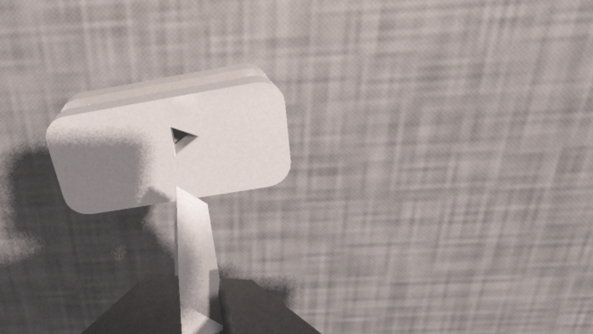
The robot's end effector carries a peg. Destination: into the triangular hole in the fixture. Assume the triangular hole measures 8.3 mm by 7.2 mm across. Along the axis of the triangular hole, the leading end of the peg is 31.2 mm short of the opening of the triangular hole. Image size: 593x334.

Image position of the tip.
[186, 202]
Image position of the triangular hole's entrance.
[181, 139]
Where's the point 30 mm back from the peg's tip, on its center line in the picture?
[193, 316]
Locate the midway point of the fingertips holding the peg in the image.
[197, 290]
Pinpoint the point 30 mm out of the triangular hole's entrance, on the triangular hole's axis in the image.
[185, 197]
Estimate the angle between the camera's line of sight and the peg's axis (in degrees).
30.3 deg
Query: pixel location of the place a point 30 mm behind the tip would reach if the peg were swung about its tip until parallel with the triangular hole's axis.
[194, 323]
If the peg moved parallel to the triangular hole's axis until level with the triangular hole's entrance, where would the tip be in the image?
[181, 141]
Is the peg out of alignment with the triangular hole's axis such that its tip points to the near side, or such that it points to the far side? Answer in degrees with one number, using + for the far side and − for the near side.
+2.2
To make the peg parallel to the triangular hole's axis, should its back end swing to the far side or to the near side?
Far side
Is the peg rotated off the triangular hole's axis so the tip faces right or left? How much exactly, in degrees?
Right, 0.2 deg
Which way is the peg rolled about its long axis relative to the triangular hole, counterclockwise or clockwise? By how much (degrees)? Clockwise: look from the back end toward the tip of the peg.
Clockwise, 13.3 deg
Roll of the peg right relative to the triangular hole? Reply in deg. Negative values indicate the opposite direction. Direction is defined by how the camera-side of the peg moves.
+13.3
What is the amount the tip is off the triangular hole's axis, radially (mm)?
0.7 mm
